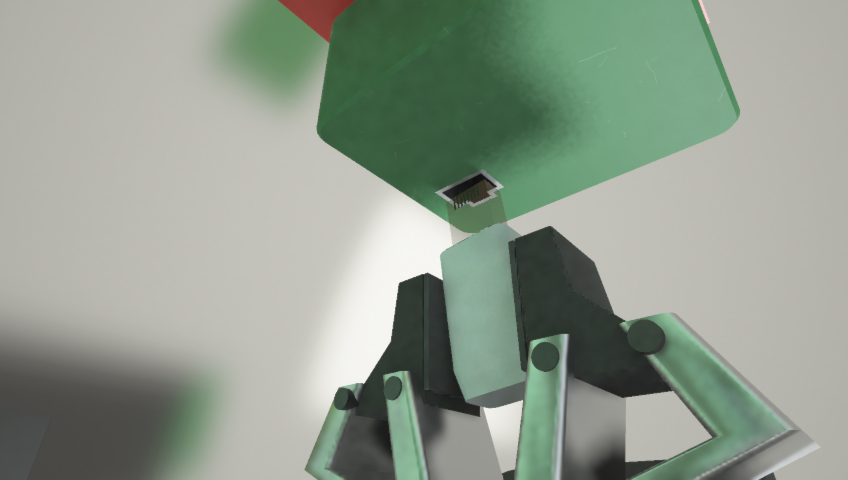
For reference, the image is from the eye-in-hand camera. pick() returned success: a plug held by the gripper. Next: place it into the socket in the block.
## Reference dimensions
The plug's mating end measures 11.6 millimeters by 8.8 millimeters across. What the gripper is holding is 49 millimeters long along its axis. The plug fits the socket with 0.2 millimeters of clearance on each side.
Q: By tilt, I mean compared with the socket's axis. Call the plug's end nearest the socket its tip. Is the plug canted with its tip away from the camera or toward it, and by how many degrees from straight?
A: Tip away from the camera, 4.2°

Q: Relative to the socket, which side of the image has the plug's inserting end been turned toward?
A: Left

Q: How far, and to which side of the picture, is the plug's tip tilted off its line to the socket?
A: 5.5° to the left

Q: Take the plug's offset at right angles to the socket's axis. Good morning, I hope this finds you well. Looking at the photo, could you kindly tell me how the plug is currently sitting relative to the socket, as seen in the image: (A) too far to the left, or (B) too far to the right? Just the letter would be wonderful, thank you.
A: B

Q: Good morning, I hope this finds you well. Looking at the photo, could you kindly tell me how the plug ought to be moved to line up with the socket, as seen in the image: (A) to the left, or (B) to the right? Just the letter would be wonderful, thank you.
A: A
